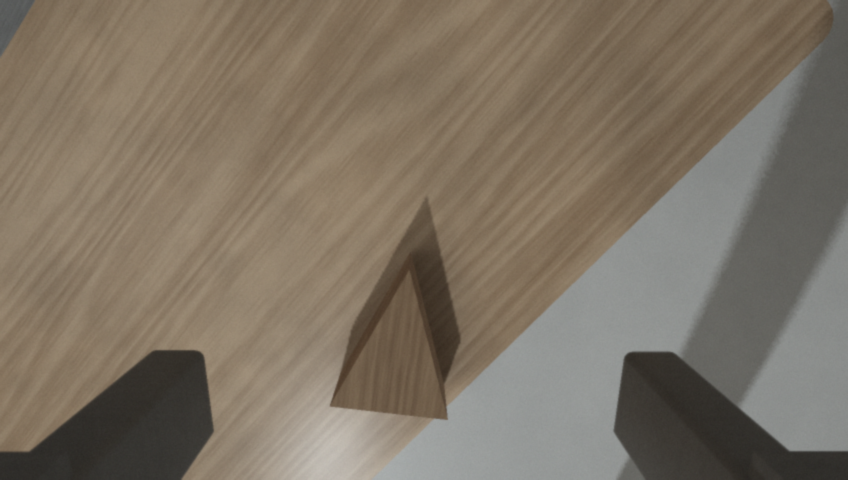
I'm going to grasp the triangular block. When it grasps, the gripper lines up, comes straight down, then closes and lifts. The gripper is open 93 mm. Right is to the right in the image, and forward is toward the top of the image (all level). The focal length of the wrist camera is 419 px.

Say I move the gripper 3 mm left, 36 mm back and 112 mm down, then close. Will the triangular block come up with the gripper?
Yes.

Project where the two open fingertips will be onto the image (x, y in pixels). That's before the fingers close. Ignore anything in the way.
[320, 323] and [502, 324]

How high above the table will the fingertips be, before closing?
15 mm
